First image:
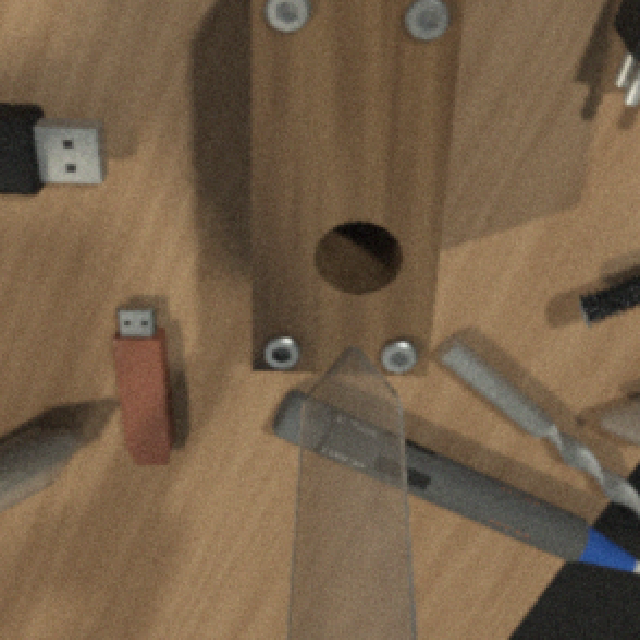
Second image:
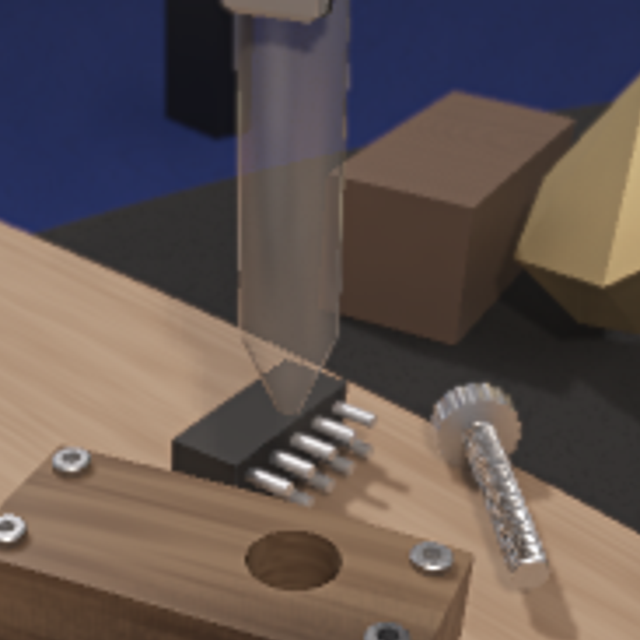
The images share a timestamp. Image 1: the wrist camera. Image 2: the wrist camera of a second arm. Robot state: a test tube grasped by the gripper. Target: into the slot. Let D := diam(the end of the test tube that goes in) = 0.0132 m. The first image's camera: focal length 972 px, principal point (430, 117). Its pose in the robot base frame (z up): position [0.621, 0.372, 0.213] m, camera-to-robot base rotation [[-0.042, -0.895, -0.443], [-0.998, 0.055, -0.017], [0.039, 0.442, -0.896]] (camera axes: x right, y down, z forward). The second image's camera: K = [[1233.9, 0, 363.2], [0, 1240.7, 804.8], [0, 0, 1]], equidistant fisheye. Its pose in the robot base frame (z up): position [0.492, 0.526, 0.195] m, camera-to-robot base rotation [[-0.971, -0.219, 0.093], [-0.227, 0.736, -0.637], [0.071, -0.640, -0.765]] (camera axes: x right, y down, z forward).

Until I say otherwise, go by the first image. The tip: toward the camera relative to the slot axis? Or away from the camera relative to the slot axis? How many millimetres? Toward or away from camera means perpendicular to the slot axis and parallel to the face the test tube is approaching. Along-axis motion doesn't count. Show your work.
The first image: tip at (352, 356), slot at (358, 258)
The second image: tip at (288, 408), slot at (293, 559)
Let g be the gap along the axis, d the offset away from the first image's camera, and s the offset to the right in the first image
s ≈ -0.3 mm
In the first image it looks 13.8 mm out along the axis: 0.57 g + 0.82 d = 13.8
In the second image it looks 21.1 mm out along the axis: 0.78 g - 0.22 d + 0.59 s = 21.1
Solving: g = 26.8 mm, d = -1.8 mm
Answer: toward, 1.8 mm
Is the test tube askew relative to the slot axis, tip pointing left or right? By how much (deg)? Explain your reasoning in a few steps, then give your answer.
Tip at (352, 356)
30 mm back along its center line: (352, 519)
If it were straight, that would be at (343, 528)
The difference has a component of 7.7 px right
At about 8.7 px/mm, that's 7.7 / 8.7 = 0.9 mm
Its back end leans asin(0.9 / 30) = 2° that way, so its tip points left
Answer: left, 2 degrees
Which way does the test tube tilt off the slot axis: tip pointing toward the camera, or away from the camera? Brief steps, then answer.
If it were straight, the test tube would be seen about 40° from end-on
It's seen about 37° from end-on
Its back end leans 40 - 37 = 3° toward the camera, so its tip points away from the camera
Answer: away
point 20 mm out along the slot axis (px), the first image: (355, 334)
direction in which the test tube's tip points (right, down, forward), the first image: [-0.07, -0.40, 0.91]
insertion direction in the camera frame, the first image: [-0.04, -0.44, 0.90]
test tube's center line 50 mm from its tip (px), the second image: (292, 57)
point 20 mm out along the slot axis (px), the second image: (298, 450)
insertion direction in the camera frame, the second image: [-0.07, 0.64, 0.76]
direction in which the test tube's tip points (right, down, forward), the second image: [-0.04, 0.67, 0.74]
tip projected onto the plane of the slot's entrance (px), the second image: (283, 557)
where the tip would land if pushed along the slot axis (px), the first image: (357, 250)
